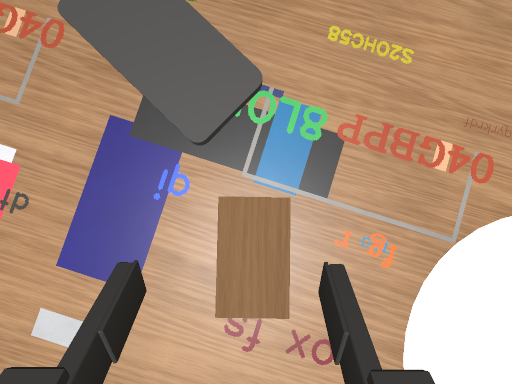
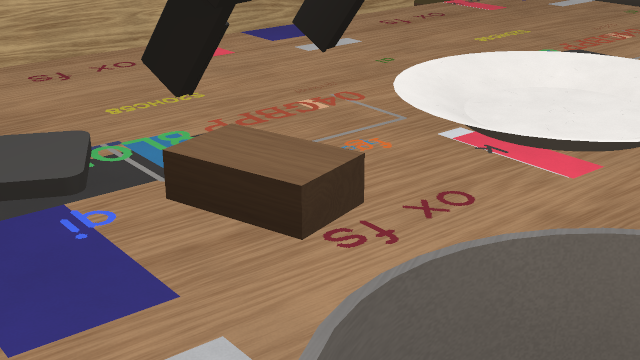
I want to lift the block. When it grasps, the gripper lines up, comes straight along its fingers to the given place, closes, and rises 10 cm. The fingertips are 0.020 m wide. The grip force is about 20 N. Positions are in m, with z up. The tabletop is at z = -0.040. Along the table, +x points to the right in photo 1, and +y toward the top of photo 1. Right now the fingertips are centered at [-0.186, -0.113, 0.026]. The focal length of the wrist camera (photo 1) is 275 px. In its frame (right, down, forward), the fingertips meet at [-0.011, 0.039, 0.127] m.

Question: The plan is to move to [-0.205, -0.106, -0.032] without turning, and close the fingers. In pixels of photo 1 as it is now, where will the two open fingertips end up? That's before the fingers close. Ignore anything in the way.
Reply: [149, 244] and [271, 245]

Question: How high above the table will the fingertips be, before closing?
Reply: 0.008 m

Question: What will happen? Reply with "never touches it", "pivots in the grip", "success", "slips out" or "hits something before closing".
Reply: hits something before closing

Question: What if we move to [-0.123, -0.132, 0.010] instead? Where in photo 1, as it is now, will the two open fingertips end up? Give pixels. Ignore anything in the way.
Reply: [276, 303] and [434, 305]

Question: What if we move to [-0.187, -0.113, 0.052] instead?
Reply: [110, 292] and [332, 293]
